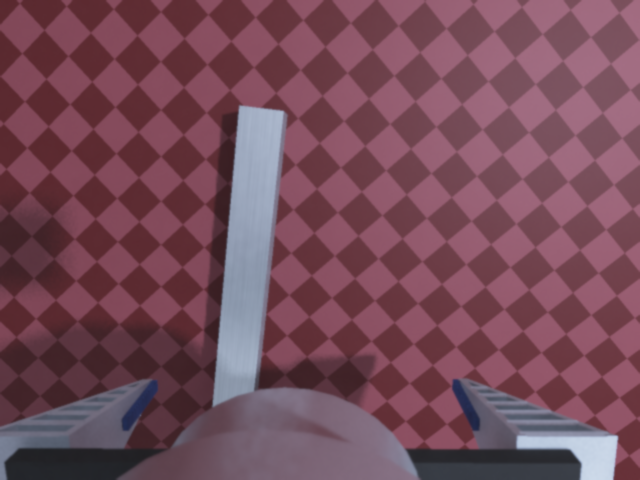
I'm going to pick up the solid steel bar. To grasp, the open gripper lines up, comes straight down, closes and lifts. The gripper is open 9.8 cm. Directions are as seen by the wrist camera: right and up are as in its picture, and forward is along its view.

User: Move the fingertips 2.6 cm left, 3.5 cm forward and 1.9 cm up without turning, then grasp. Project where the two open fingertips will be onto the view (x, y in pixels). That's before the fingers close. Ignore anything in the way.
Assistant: (123, 312) and (362, 311)

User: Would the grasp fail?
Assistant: No.
